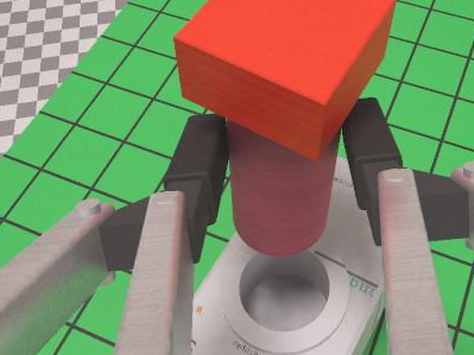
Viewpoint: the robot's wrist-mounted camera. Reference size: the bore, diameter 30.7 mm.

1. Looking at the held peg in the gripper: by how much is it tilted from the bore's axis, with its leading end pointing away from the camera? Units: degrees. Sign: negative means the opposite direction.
0
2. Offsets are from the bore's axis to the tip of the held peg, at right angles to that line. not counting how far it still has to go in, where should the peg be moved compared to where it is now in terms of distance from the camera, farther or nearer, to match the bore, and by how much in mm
nearer, 13 mm
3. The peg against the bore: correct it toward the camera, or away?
toward the camera
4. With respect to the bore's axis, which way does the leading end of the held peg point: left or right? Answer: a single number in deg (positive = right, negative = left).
-4
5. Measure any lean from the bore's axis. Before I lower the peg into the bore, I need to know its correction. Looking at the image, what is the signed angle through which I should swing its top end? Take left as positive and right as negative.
4°
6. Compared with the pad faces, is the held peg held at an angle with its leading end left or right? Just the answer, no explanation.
Left
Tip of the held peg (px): (279, 212)
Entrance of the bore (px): (284, 286)
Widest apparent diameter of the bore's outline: 91 px
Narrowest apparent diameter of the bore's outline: 87 px
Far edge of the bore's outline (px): (280, 244)
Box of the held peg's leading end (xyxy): [232, 173, 326, 256]
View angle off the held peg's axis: 29 degrees
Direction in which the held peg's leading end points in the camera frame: [-0.03, 0.63, 0.77]
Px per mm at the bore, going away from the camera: 2.8
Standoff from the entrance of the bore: 28 mm
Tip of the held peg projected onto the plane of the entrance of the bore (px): (283, 251)
